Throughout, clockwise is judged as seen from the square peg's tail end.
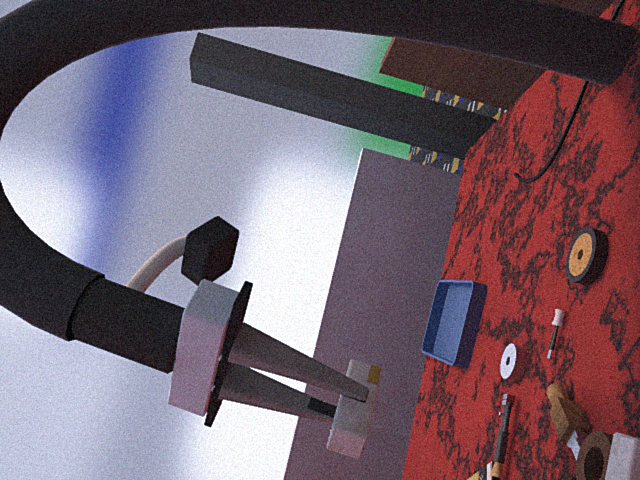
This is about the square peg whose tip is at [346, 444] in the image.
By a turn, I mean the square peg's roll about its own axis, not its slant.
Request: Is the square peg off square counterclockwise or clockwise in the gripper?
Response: Clockwise
